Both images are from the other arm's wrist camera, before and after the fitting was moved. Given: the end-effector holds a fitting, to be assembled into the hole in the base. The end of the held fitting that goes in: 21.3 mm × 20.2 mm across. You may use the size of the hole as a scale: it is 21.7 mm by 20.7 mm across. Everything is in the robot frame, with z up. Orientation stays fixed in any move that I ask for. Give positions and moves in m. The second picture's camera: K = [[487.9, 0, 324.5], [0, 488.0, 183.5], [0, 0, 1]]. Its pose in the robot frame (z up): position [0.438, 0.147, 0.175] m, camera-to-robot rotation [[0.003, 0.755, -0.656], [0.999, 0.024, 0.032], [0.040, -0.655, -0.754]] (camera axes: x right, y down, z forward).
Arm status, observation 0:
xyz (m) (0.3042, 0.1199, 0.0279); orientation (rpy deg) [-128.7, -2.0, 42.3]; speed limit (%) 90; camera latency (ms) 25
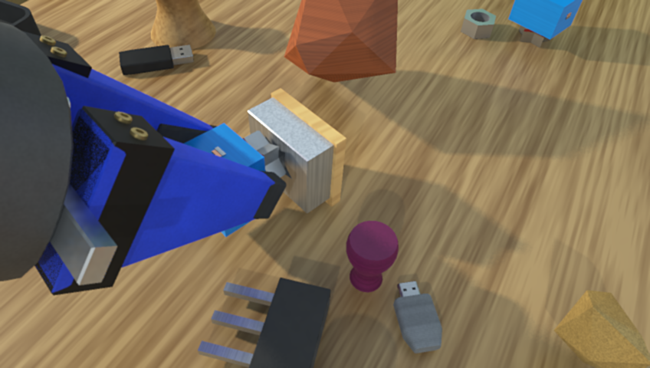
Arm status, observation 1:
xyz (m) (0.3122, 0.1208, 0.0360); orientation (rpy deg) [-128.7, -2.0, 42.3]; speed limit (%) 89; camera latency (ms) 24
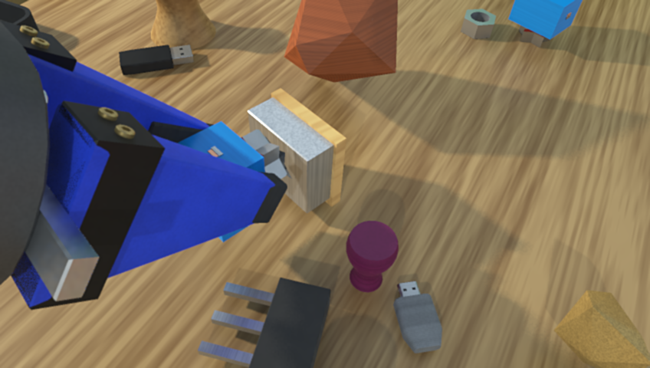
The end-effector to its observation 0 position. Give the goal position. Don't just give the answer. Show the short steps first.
Now at (0.3122, 0.1208, 0.0360)
Move by (-0.0080, -0.0009, -0.0081)
x: 0.3122 - 0.0080 = 0.3042
y: 0.1208 - 0.0009 = 0.1199
z: 0.0360 - 0.0081 = 0.0279
=> (0.3042, 0.1199, 0.0279)
